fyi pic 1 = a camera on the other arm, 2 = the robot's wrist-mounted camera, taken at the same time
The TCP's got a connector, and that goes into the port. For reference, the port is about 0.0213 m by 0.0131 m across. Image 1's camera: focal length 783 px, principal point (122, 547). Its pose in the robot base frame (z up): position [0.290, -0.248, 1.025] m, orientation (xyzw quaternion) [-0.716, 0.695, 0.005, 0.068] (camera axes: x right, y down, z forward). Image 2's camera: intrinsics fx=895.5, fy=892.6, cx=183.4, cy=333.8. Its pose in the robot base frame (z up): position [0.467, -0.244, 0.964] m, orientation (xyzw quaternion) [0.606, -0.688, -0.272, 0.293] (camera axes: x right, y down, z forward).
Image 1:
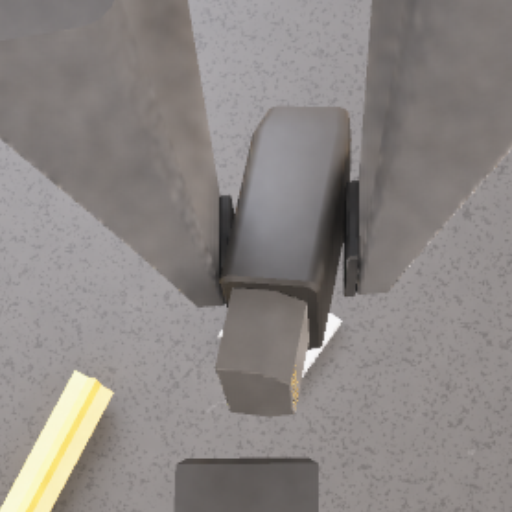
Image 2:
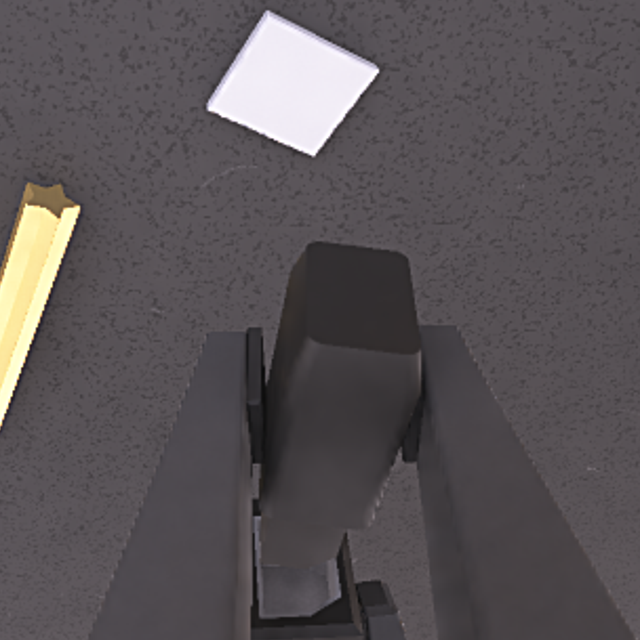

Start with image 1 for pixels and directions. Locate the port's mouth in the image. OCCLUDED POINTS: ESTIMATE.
(253, 483)

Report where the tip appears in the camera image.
(257, 396)

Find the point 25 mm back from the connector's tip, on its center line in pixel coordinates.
(283, 270)

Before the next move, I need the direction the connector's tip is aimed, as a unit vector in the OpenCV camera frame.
[-0.22, 0.97, -0.14]

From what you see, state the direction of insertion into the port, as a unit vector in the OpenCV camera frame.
[-0.05, 0.97, -0.23]

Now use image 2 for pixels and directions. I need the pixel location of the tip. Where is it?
(298, 517)

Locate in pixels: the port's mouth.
(296, 562)

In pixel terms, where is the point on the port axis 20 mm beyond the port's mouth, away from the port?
(293, 491)

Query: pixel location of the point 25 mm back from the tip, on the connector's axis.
(325, 420)

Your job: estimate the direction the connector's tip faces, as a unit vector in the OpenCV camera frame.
[-0.08, 0.74, 0.67]

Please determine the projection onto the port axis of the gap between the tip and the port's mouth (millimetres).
15.9

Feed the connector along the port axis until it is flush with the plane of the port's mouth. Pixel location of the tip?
(300, 572)

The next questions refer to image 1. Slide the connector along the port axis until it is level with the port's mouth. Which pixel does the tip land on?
(256, 479)

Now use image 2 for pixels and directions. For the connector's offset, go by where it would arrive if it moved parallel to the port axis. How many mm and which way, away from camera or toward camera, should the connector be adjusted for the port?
2.3 mm away from the camera.

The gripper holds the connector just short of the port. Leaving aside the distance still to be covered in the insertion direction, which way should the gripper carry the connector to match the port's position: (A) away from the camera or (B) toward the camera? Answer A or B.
A

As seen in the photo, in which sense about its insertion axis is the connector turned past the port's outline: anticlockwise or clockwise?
clockwise

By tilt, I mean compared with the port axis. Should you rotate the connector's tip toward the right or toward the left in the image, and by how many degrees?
Toward the right, 11°

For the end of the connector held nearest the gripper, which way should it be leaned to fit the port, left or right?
left

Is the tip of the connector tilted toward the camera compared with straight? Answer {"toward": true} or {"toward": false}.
{"toward": false}

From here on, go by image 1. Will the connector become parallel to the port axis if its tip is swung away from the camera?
No

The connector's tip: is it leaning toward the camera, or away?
away

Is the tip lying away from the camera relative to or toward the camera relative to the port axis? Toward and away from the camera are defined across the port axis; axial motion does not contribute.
Toward
